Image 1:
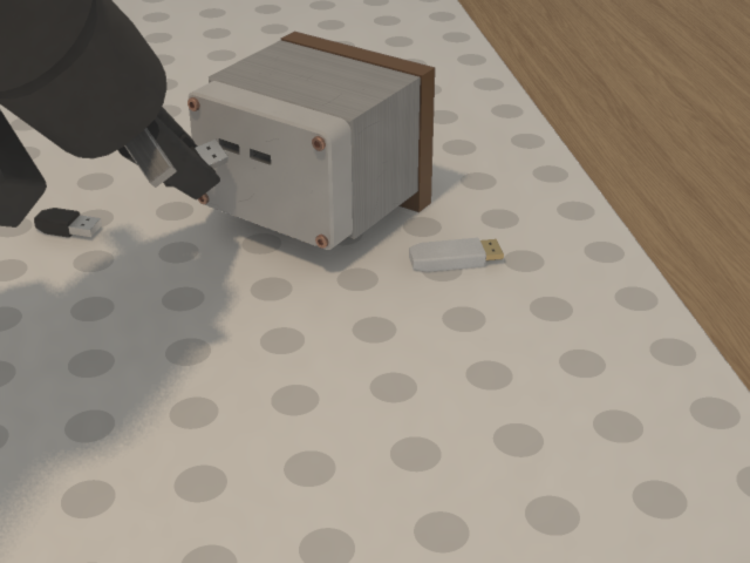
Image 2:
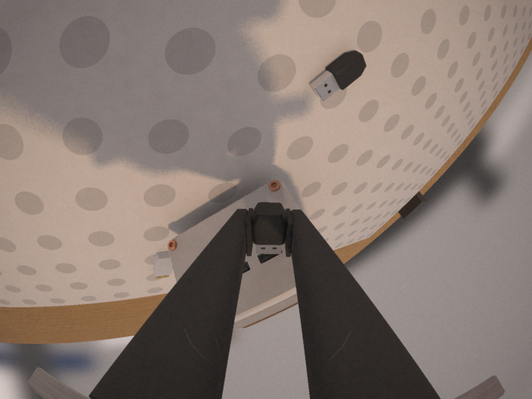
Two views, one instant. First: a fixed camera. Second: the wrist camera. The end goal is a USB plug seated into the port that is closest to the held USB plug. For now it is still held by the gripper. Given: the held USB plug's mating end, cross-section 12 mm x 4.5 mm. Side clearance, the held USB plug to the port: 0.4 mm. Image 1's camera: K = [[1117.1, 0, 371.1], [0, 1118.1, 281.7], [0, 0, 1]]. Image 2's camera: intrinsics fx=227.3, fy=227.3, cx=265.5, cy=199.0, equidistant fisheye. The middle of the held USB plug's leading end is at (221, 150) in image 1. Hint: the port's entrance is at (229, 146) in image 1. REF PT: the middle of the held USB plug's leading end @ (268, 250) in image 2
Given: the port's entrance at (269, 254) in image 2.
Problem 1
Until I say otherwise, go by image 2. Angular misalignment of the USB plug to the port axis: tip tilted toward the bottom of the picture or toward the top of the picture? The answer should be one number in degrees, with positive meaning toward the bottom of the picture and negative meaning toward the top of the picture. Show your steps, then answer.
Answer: Tip at (268, 250)
30 mm back along its center line: (269, 211)
If it were straight, that would be at (246, 232)
The difference has a component of 20.4 px toward the top of the picture
At about 2.45 px/mm, that's 20.4 / 2.45 = 8.3 mm
Its rear end leans asin(8.3 / 30) = 16° that way, so its tip points toward the bottom of the picture
Final answer: 16
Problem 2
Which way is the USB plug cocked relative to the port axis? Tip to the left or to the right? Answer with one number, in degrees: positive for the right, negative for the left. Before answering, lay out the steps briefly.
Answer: Tip at (268, 250)
30 mm back along its center line: (269, 211)
If it were straight, that would be at (246, 232)
The difference has a component of 20.6 px to the right
At about 2.5 px/mm, that's 20.6 / 2.5 = 8.2 mm
Its rear end leans asin(8.2 / 30) = 16° that way, so its tip points to the left
Final answer: -16
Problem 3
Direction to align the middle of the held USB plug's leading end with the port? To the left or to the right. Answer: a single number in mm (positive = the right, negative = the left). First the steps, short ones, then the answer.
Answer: Tip at (268, 250), port at (269, 254)
Gap along the axis ≈ 4.0 mm
Pushed straight in, it lands at (270, 251)
Its miss has a component of 1.3 px to the right
Scale that way ≈ 1.9 px/mm
Offset = 1.3 / 1.9 = 0.7 mm
Final answer: -0.7
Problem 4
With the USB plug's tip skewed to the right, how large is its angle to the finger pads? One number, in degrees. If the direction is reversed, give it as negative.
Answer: 0
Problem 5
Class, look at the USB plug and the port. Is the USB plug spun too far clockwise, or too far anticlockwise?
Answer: clockwise
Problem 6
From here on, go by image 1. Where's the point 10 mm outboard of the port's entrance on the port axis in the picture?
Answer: (215, 154)
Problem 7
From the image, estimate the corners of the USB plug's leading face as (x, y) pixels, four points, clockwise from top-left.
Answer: (215, 138), (228, 156), (228, 162), (215, 144)
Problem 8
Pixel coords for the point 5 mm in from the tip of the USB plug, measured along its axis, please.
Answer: (212, 154)
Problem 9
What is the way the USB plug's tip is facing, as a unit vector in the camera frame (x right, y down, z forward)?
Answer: [0.82, -0.42, 0.38]
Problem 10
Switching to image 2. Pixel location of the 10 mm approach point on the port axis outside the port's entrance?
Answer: (263, 249)
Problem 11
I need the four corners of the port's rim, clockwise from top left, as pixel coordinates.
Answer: (256, 255), (278, 243), (282, 252), (260, 264)
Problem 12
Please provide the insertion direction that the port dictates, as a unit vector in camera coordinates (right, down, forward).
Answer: [0.29, 0.43, 0.86]
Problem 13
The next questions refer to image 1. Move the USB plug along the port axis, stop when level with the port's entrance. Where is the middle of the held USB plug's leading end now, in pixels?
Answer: (227, 147)
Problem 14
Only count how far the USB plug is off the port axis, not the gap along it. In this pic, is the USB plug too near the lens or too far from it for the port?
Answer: Too far
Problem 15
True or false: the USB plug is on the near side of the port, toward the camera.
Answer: False
